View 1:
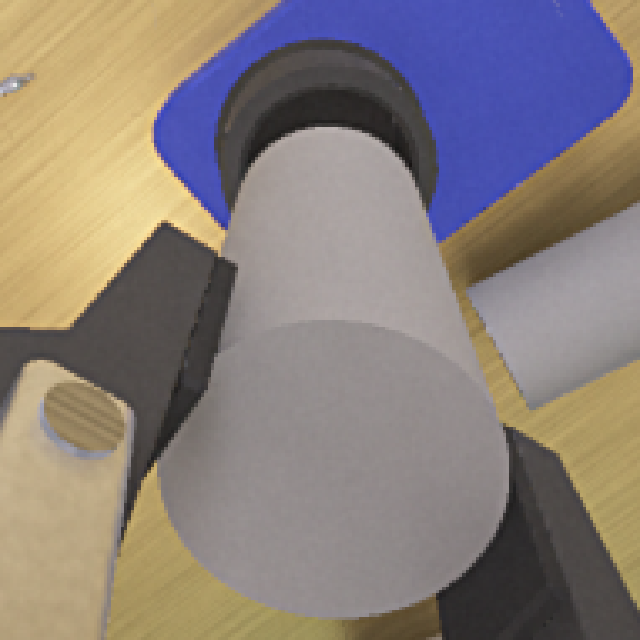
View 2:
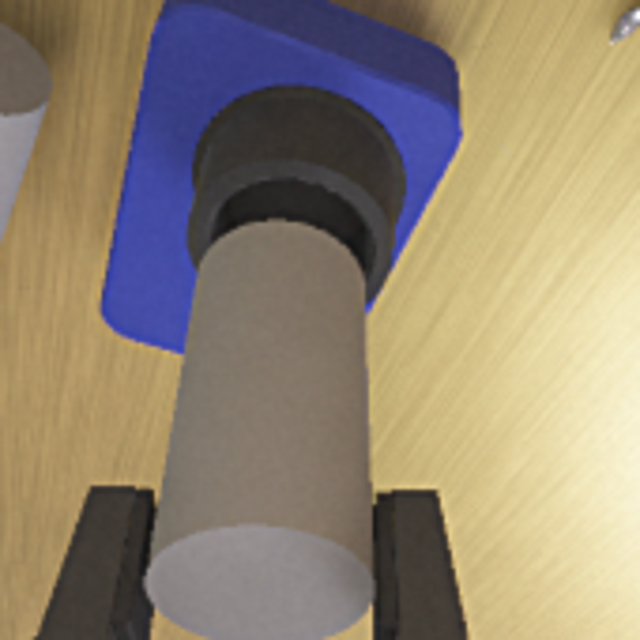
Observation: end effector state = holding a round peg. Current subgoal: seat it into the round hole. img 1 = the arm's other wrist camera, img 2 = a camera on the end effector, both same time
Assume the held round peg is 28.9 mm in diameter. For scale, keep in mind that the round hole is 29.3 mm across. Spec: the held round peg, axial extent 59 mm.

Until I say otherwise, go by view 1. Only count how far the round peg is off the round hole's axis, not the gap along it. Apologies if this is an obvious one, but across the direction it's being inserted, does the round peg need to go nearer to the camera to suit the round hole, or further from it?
nearer
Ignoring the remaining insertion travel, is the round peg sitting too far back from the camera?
Yes.
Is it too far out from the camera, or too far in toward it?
Too far out from the camera, 2 mm.
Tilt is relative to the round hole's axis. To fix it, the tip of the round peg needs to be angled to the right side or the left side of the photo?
It needs to be angled to the left side.
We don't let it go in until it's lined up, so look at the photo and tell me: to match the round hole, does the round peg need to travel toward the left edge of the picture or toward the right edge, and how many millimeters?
Toward the right edge, 2 mm
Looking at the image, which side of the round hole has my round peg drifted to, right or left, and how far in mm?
Left, 2 mm
